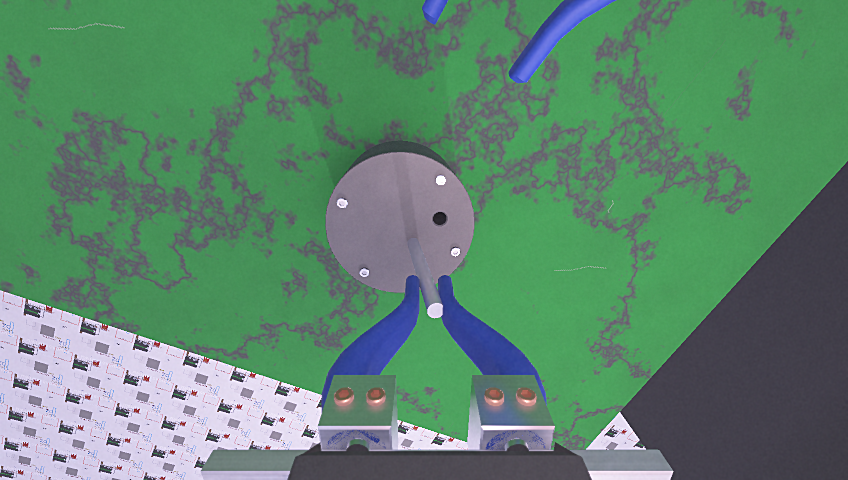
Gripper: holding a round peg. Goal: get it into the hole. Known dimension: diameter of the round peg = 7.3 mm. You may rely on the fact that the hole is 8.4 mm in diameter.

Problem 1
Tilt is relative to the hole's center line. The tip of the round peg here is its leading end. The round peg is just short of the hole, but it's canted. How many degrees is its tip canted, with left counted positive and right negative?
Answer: +5°
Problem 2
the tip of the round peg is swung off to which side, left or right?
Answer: left
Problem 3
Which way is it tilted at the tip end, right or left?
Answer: left
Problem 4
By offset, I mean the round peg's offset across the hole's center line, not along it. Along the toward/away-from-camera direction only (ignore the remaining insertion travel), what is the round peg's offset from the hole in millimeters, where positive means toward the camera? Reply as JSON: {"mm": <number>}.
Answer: {"mm": -11.7}
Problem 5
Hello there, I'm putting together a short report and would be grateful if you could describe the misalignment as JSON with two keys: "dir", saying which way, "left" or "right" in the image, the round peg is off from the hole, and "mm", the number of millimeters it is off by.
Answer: {"dir": "left", "mm": 18.9}
